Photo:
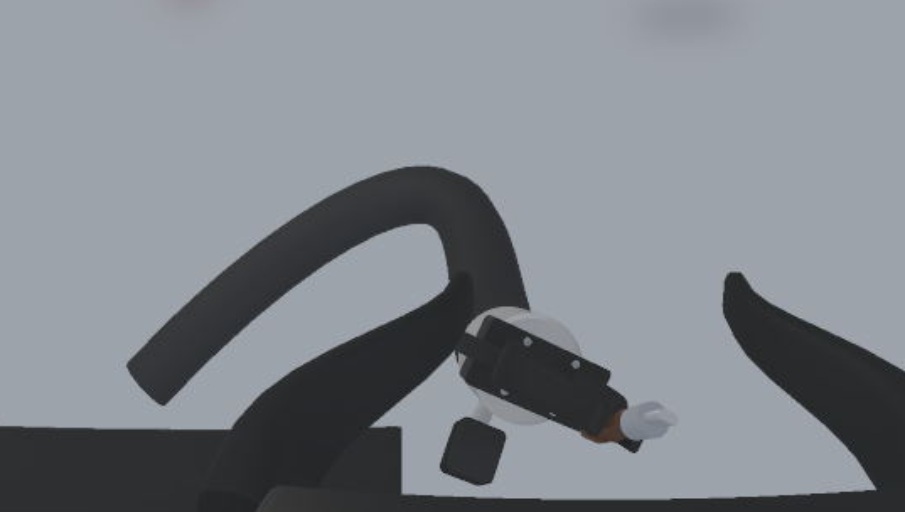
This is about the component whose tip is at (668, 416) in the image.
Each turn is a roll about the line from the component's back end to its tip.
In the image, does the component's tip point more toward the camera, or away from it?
toward
